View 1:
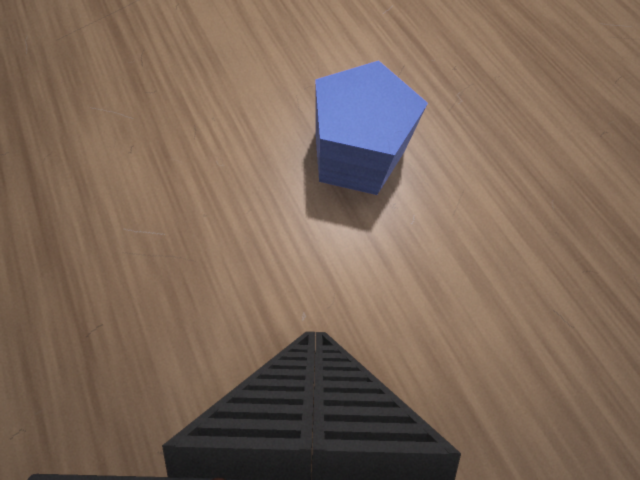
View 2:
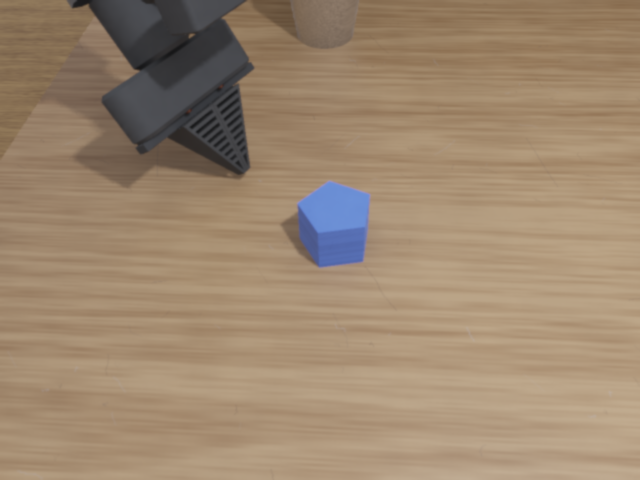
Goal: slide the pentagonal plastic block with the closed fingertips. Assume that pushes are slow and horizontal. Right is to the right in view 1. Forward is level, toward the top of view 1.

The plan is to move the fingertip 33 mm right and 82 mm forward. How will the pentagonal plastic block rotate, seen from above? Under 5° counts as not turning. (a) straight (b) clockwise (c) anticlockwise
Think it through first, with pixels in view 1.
The push goes from (315, 339) to (385, 157).
In view 1, it goes mostly up.
The center of mass is at (361, 132). Projected to the push's height, it's at (358, 143).
The push's line passes right of the center of mass.
Pushing up, right of the center of mass, turns it counterclockwise.
Answer: c
